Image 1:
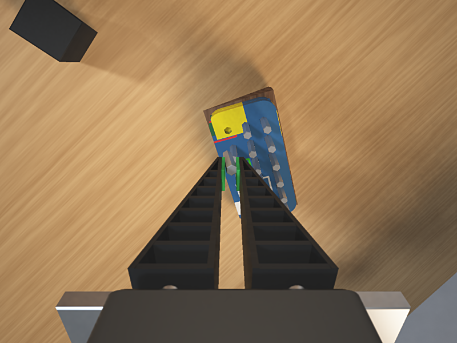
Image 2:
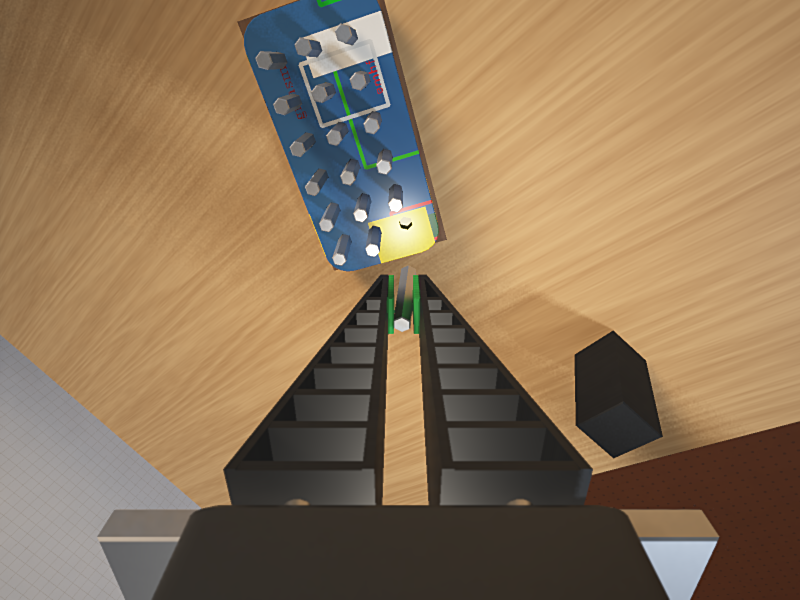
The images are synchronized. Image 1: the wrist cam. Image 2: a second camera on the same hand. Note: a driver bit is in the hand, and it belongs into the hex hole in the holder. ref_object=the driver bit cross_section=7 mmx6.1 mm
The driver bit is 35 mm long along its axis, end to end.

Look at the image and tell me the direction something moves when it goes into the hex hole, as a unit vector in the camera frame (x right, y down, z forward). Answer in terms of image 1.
[0.00, -0.45, 0.89]
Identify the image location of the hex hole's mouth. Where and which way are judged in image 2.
[405, 223]
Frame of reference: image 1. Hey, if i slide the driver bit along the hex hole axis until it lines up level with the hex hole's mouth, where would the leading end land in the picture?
[227, 128]
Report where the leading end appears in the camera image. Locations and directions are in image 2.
[408, 271]
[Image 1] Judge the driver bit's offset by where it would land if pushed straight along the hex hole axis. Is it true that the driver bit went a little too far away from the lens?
No
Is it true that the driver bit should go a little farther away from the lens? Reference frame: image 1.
Yes
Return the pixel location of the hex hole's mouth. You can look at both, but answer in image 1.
[228, 130]
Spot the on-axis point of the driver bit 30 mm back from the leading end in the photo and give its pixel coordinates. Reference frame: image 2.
[402, 315]
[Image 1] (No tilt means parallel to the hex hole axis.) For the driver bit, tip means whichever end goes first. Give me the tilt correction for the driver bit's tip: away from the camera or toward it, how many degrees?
Toward the camera, 8°
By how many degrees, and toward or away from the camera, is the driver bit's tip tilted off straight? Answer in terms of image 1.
8 degrees, away from the camera.
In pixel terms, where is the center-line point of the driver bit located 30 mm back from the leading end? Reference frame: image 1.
[230, 167]
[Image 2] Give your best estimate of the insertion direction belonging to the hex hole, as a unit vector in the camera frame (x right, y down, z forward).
[0.00, -0.45, 0.89]
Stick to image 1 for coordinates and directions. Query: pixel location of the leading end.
[227, 154]
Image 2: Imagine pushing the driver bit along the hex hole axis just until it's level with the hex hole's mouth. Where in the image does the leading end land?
[406, 226]
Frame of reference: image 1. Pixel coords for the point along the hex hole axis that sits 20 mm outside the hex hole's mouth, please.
[228, 138]
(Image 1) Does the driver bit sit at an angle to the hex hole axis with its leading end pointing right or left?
Left
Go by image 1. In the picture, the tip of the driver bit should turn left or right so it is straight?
right
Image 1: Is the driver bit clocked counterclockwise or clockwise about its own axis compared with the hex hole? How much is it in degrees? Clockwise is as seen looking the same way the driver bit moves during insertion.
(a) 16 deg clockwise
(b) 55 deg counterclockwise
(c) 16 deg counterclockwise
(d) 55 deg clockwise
a
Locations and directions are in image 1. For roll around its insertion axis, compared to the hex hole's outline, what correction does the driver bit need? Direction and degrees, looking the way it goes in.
Counterclockwise 16°
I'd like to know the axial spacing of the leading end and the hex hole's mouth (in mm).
59.5 mm
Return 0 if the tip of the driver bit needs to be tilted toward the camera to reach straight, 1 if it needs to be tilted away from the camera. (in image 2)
1
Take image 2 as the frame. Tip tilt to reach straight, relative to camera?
8° away from the camera.
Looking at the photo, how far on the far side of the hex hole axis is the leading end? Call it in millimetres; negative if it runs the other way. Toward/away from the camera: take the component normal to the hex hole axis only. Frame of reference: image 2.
+1.7
